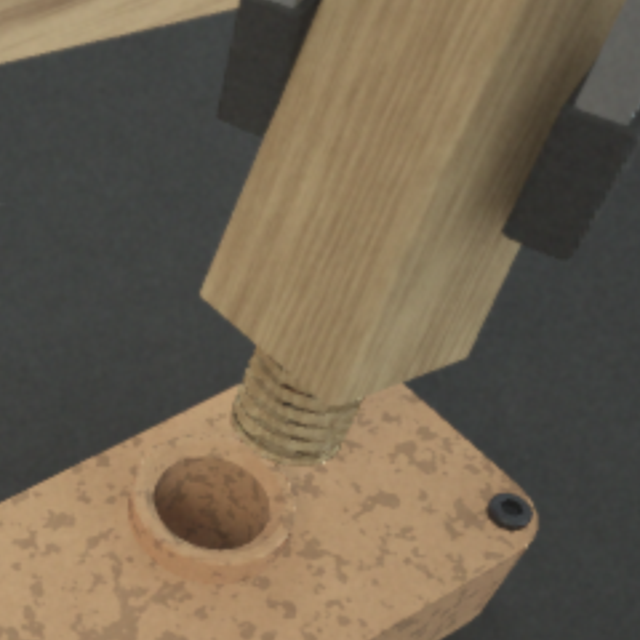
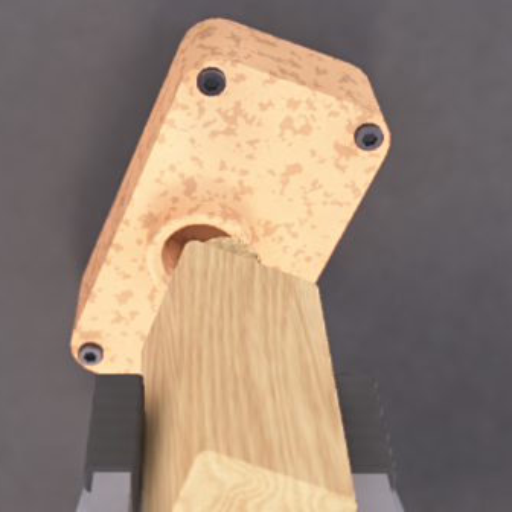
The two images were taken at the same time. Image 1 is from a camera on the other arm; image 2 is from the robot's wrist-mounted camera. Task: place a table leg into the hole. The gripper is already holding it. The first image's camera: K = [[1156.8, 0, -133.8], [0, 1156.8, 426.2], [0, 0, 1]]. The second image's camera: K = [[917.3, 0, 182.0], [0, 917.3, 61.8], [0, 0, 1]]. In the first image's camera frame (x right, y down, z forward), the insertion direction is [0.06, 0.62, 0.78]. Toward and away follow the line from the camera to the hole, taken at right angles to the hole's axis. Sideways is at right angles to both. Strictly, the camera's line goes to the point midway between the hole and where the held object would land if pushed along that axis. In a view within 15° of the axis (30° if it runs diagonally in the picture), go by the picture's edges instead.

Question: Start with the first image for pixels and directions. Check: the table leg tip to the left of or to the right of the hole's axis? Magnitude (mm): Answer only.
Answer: 6.3 mm right
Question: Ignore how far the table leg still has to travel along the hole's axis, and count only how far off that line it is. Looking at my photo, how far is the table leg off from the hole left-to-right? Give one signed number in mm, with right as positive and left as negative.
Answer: +6.3 mm
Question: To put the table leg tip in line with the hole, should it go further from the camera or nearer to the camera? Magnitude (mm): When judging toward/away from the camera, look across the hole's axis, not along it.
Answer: 5.5 mm nearer
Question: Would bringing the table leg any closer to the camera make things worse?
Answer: No
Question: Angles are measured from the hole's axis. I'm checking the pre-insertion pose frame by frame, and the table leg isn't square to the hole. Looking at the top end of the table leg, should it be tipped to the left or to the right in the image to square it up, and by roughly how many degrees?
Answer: To the left, about 3°
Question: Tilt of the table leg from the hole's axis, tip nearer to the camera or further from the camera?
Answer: Nearer
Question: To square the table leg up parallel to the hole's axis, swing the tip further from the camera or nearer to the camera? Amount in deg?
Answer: 10 degrees further
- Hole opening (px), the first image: [213, 495]
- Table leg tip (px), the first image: [283, 430]
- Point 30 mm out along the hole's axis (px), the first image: [254, 363]
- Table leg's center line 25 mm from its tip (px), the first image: [346, 289]
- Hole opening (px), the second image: [200, 261]
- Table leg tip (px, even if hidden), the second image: [224, 271]
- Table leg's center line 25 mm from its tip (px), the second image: [230, 337]
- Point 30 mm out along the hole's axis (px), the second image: [201, 360]
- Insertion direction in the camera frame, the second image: [0.01, -0.42, 0.91]
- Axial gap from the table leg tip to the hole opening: 12.5 mm
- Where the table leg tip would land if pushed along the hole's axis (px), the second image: [222, 234]
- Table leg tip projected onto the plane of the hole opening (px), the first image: [264, 481]
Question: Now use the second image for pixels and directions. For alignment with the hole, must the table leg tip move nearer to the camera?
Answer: No
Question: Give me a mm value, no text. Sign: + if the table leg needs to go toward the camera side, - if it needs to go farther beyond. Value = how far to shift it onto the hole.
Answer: -6.8
